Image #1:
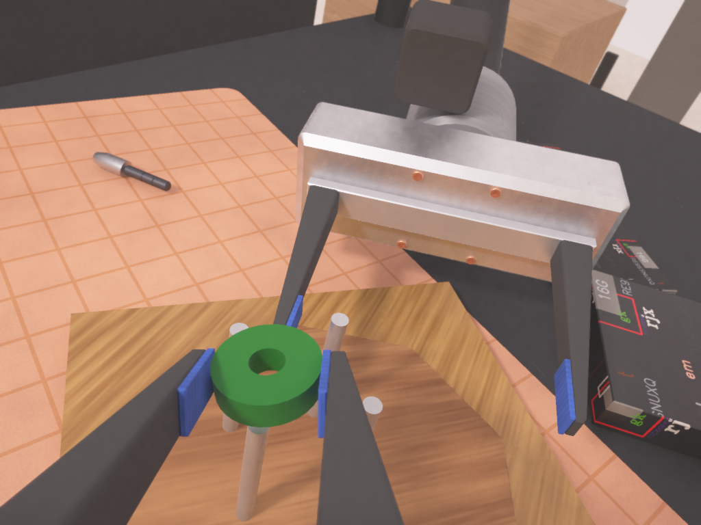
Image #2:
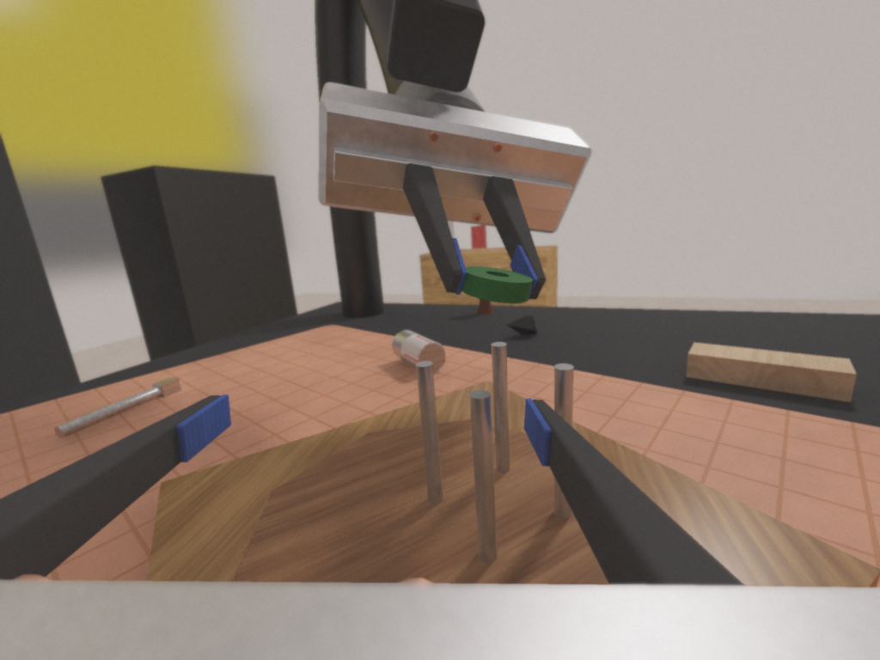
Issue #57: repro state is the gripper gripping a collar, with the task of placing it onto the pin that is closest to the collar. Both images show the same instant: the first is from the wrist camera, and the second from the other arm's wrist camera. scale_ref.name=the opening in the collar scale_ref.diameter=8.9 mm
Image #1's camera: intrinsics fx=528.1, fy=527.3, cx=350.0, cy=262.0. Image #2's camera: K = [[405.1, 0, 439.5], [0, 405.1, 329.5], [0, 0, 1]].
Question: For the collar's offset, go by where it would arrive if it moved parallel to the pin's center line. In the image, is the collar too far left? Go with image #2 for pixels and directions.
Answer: Yes
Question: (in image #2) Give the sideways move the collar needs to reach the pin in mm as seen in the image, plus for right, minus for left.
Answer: +1 mm
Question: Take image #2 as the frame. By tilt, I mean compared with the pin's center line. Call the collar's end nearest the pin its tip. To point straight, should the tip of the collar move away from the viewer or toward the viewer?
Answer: toward
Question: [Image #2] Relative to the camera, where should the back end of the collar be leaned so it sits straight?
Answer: Away from the camera
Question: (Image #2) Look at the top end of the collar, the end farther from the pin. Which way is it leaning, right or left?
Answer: Right
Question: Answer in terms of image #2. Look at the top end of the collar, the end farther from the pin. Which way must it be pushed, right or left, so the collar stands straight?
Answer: Left
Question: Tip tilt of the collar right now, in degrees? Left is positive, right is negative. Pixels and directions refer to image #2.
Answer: +12°
